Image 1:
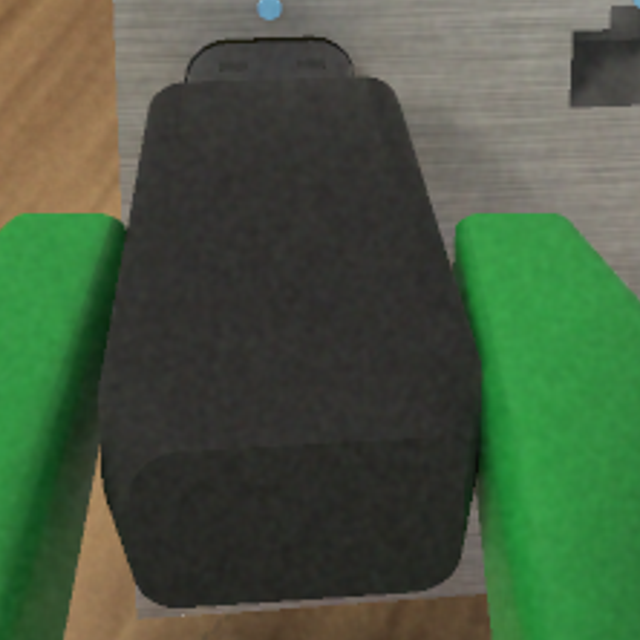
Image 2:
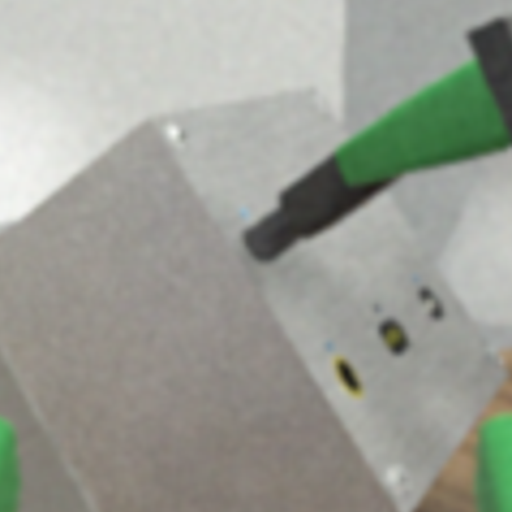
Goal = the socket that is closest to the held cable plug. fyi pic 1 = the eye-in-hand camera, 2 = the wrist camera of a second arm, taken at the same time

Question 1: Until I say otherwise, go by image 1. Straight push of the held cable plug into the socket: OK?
Yes. It's lined up and straight, so guide it straight in.
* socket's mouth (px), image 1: (270, 79)
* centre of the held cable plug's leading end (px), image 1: (271, 81)
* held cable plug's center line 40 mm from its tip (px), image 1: (291, 402)
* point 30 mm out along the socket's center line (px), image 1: (285, 286)
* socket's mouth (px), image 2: (262, 242)
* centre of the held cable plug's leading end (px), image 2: (263, 242)
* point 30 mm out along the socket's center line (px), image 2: (380, 156)
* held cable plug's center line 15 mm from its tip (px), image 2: (321, 199)
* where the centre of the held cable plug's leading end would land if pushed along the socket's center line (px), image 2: (262, 243)
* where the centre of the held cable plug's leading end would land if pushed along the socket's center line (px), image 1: (270, 80)
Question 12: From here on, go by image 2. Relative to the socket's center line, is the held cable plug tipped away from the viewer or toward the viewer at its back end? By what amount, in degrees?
0°
